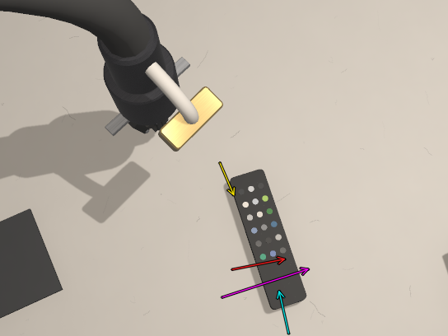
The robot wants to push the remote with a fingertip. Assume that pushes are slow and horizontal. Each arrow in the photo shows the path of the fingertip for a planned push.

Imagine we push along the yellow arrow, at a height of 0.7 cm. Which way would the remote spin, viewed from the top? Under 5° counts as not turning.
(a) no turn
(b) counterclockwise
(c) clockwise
a
